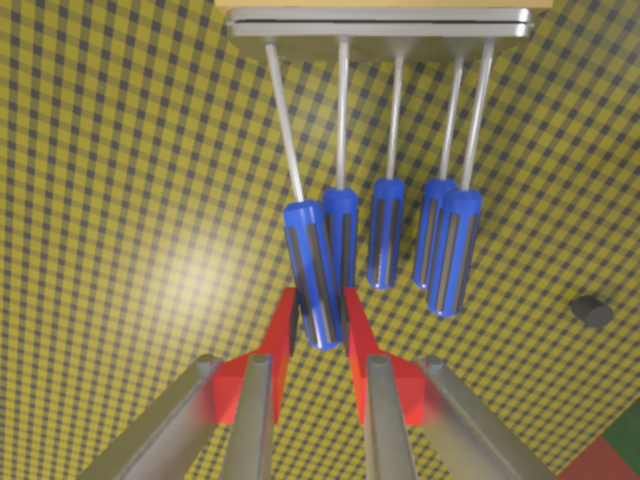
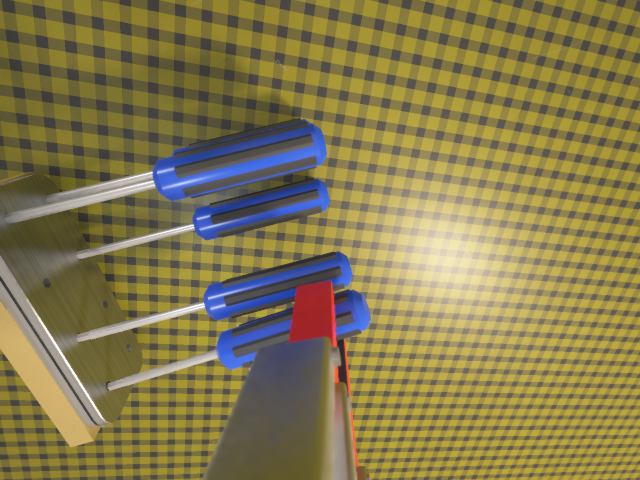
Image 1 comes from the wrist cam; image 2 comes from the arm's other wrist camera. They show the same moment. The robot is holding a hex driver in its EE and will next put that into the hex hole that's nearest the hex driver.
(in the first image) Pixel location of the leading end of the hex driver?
(270,45)
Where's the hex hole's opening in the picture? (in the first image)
(271,43)
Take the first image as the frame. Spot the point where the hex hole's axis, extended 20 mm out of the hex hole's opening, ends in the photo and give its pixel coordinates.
(274,97)
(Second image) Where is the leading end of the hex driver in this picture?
(110,386)
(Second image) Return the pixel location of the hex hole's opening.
(108,385)
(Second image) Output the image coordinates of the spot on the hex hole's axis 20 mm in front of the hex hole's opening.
(148,374)
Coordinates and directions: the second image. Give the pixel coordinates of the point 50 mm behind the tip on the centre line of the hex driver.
(196,359)
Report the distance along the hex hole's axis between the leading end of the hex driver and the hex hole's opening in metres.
0.0006 m
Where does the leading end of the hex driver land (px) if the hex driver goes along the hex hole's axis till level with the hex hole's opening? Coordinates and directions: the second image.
(108,386)
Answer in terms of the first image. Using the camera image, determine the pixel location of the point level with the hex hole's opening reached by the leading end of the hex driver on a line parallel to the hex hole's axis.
(270,43)
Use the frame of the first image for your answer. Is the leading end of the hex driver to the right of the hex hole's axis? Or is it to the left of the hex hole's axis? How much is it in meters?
left, 0.0008 m
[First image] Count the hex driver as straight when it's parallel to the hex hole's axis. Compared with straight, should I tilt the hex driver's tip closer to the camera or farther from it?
Closer to the camera.
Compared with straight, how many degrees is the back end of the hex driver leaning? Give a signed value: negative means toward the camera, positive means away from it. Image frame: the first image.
-14°
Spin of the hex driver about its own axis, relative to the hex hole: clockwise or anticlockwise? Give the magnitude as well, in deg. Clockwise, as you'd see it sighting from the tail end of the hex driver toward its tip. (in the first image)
Unclear from this view: somewhere between 13 deg clockwise and 24 deg anticlockwise. A closer look or another angle would help.
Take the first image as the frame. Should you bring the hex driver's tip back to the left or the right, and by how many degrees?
The right, 9°
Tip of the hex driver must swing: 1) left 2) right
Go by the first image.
2
